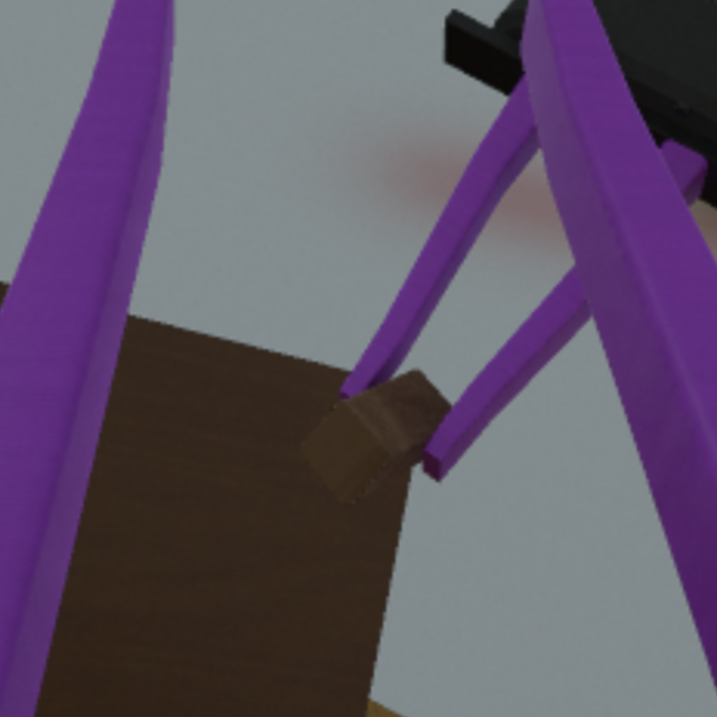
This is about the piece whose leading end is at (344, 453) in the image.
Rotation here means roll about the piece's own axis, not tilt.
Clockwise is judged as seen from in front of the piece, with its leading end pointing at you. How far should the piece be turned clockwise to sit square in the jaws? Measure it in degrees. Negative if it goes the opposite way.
-15.3
